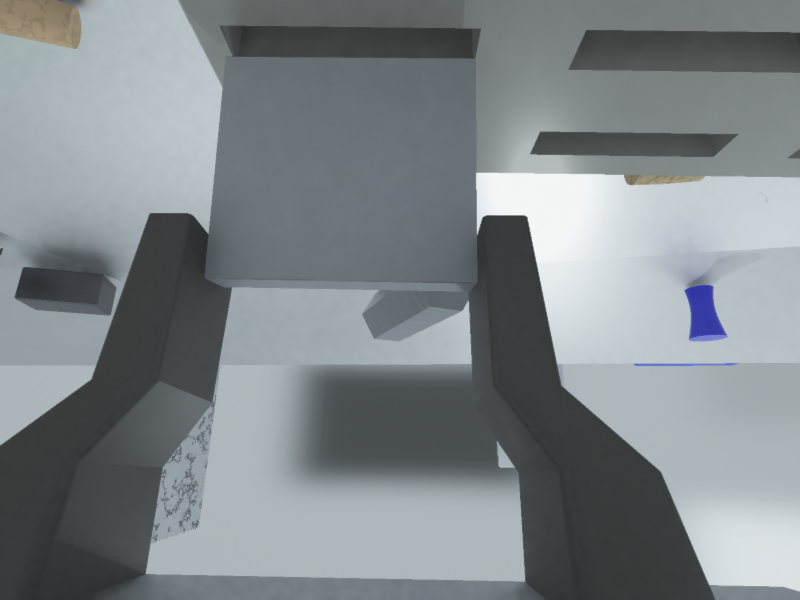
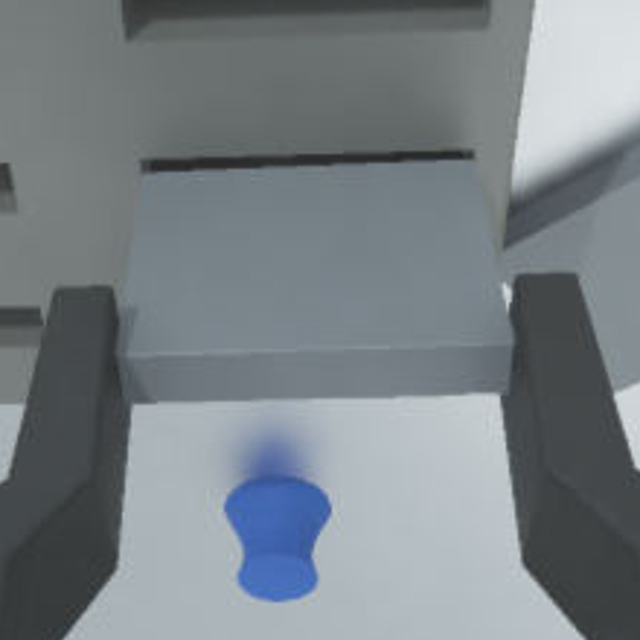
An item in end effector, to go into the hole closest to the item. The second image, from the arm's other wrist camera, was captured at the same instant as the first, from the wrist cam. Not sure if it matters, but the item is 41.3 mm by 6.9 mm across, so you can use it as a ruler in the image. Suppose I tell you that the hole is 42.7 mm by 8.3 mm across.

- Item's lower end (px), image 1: (352, 70)
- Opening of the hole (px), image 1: (352, 48)
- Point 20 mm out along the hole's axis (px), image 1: (346, 148)
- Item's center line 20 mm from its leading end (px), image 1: (347, 180)
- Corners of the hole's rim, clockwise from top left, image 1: (219, 25), (481, 28), (473, 68), (236, 65)
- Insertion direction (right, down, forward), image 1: [0.02, -0.96, 0.29]
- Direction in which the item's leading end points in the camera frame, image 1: [0.02, -0.99, 0.17]
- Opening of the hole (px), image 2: (306, 180)
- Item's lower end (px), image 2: (306, 189)
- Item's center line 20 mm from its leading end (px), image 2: (310, 279)
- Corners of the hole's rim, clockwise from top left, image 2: (139, 159), (476, 149), (470, 201), (146, 210)
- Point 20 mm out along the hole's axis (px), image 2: (309, 284)
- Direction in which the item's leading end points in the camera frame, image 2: [0.04, -0.65, 0.76]
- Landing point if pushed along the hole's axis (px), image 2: (306, 172)
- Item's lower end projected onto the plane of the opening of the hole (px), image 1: (353, 54)
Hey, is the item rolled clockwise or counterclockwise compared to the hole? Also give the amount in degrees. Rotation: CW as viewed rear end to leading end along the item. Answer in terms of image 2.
Counterclockwise, 1°
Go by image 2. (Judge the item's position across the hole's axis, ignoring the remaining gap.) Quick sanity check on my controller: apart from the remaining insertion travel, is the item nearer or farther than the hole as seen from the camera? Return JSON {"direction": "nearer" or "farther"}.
{"direction": "nearer"}
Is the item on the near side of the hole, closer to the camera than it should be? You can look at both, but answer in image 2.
Yes
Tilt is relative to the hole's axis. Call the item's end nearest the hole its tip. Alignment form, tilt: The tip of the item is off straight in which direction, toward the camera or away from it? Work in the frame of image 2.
The tip is off straight by 7° away from the camera.
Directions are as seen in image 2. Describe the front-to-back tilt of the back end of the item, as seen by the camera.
Leaning toward the camera
